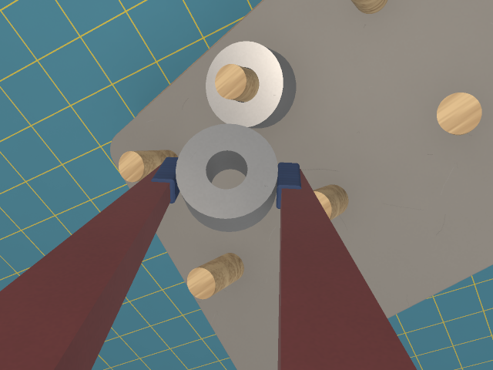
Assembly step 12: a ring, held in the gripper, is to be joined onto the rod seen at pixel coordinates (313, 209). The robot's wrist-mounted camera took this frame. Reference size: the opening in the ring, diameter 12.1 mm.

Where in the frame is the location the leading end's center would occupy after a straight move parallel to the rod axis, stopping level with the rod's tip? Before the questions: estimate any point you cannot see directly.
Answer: (242, 184)
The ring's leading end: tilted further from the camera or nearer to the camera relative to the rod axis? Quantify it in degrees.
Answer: Further, 28°
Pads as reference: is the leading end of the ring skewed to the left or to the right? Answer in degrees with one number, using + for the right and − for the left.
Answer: 0
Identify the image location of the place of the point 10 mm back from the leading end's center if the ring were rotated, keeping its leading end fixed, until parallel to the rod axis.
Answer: (215, 189)
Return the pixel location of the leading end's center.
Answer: (229, 186)
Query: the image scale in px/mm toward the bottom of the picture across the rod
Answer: 3.2
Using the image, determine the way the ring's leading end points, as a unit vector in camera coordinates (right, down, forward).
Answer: [0.03, 0.34, 0.94]
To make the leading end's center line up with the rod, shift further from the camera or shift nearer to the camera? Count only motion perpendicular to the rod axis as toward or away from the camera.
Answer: Nearer
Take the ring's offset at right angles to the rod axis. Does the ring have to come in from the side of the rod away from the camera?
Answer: Yes
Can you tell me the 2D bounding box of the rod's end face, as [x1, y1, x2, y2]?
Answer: [296, 191, 331, 227]
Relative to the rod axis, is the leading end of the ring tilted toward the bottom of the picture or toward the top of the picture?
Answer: Down
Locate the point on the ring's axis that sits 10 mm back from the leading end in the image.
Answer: (227, 175)
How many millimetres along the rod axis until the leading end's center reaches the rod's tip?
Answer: 9.3 mm
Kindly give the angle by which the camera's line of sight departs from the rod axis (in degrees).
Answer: 18°
